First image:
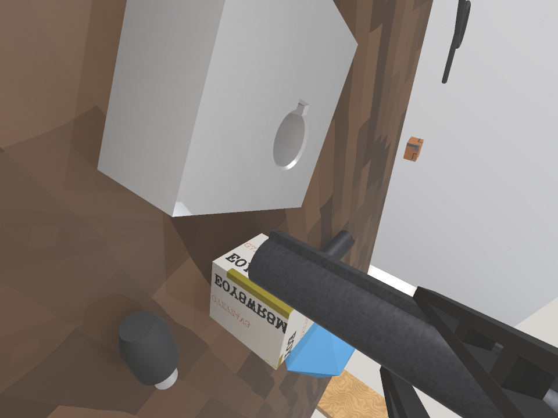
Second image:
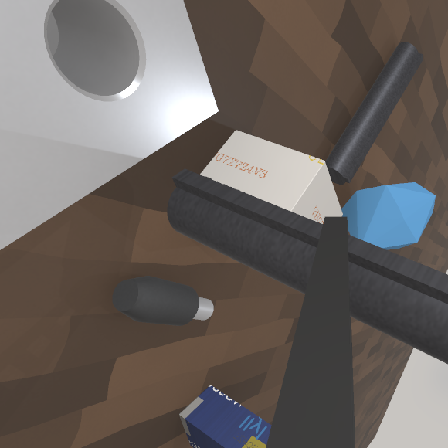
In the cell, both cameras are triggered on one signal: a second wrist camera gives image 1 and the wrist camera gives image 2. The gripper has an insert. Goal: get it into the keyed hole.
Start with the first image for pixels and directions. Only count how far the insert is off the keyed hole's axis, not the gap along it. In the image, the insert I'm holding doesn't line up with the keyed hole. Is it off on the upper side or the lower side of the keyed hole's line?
lower

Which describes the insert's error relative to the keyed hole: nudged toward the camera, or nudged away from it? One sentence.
It's nudged away from the camera.

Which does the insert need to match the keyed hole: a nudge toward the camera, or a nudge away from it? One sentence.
It needs a nudge toward the camera.

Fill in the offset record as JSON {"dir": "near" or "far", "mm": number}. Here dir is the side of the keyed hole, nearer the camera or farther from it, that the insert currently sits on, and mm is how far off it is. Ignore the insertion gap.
{"dir": "far", "mm": 9.9}
